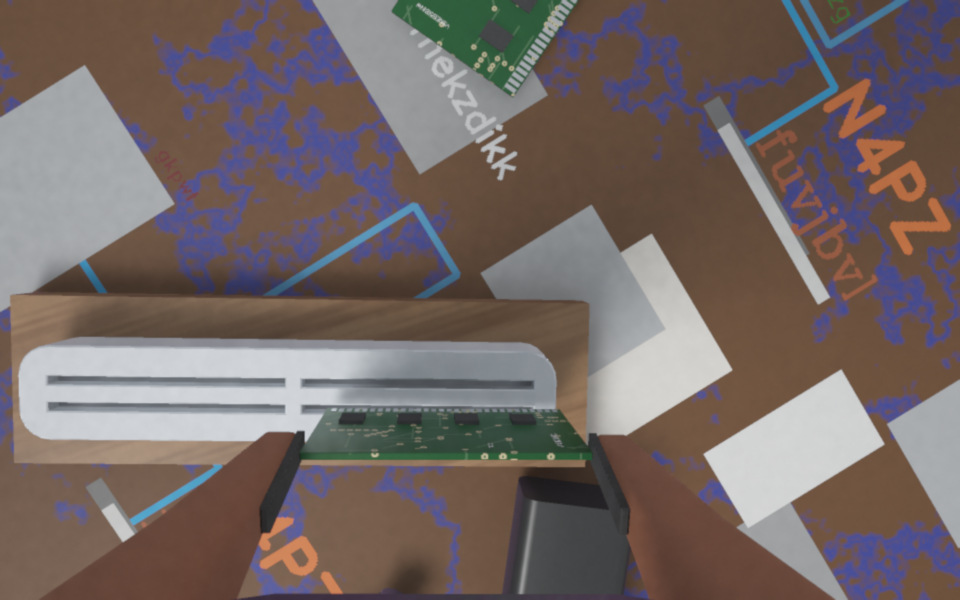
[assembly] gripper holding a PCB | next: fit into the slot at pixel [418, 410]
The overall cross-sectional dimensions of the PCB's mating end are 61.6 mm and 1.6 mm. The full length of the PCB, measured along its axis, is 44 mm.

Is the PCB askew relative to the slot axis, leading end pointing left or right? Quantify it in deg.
1° left
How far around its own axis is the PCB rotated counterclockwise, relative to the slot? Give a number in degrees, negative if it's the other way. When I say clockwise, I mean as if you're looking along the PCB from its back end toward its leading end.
0
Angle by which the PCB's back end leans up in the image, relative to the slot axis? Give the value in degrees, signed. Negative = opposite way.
0
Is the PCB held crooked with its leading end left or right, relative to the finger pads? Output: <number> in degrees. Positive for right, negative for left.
-1
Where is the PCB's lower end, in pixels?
(444, 411)
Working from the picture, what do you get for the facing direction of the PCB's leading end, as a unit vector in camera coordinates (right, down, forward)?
[-0.06, -0.07, 1.00]
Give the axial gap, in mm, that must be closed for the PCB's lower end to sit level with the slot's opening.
Unclear from nearly end-on: roughly 0 to 14 mm. A side view would settle it.
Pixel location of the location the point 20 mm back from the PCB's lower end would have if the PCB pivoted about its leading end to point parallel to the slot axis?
(443, 429)
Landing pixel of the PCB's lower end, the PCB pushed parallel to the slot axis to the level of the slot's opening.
(444, 409)
